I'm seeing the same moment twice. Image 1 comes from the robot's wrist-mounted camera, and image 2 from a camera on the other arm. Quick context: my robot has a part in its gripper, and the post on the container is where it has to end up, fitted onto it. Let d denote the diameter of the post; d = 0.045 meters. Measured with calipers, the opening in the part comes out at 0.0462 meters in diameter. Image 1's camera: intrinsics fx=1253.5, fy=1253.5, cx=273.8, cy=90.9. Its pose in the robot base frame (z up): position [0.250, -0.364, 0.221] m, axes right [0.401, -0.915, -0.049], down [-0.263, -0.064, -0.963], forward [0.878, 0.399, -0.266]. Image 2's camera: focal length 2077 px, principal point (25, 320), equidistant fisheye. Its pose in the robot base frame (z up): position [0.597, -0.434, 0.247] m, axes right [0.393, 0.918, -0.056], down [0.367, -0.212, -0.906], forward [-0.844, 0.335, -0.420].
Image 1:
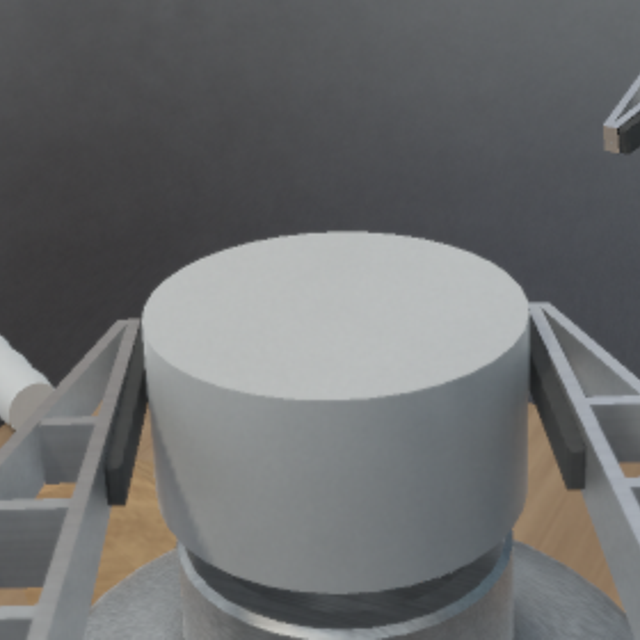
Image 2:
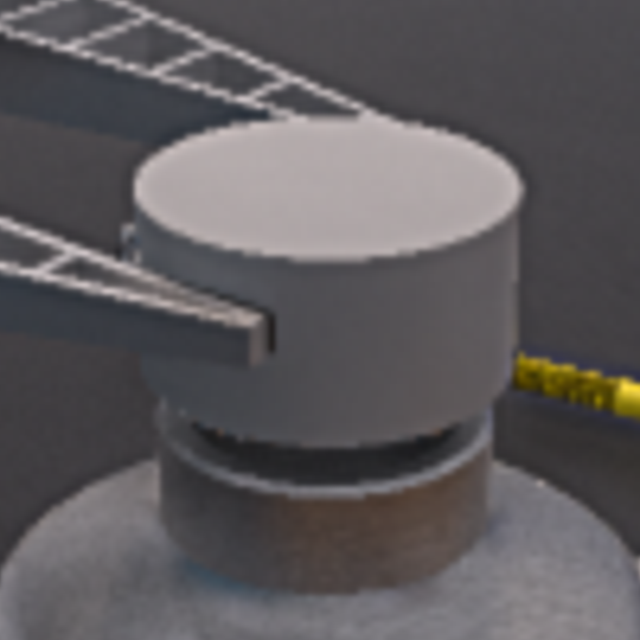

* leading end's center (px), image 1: (340, 475)
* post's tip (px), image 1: (343, 520)
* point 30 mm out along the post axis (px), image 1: (335, 316)
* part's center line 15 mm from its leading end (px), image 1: (336, 373)
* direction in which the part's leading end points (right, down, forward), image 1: [0.05, 0.96, 0.26]
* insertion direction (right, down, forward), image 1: [0.05, 0.96, 0.27]
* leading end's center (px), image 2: (326, 359)
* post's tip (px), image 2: (325, 406)
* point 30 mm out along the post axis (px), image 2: (326, 195)
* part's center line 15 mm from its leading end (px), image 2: (327, 254)
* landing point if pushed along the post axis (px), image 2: (326, 405)
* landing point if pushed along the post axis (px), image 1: (342, 520)
